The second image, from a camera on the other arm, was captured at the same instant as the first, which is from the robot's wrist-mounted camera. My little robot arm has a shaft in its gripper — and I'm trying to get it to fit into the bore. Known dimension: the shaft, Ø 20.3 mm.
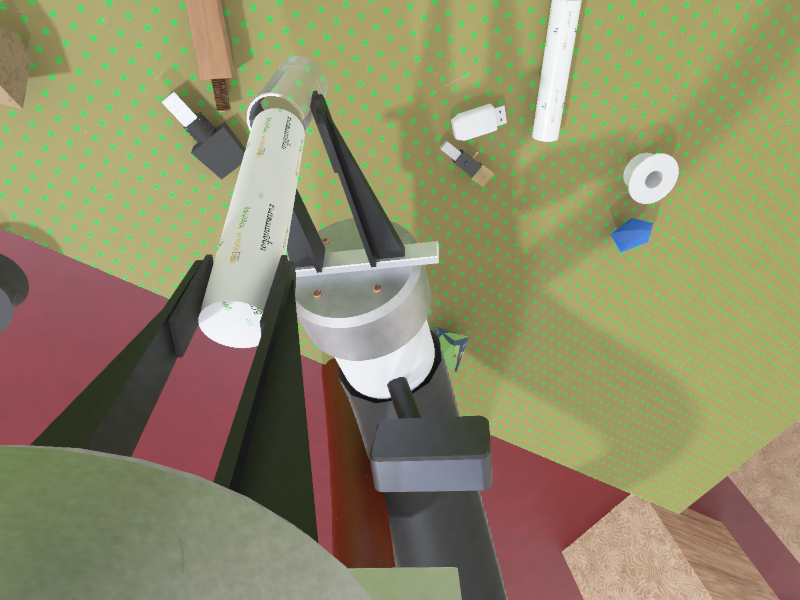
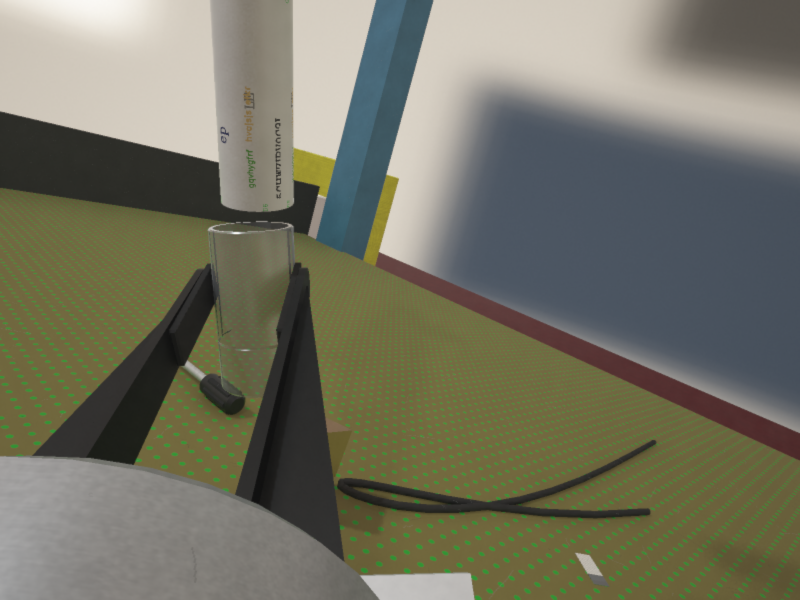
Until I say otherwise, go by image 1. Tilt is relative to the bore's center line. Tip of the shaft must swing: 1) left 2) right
2
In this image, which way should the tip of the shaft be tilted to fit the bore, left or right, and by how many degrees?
Right, 6 degrees
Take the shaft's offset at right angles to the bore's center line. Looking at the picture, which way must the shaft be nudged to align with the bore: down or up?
Up
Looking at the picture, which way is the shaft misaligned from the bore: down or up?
Down
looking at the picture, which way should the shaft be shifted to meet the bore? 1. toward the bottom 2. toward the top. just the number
2
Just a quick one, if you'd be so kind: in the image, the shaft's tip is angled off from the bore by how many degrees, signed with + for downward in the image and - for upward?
-9°
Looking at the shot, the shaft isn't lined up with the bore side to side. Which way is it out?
Right
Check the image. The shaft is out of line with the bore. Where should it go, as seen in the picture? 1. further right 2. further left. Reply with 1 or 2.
2
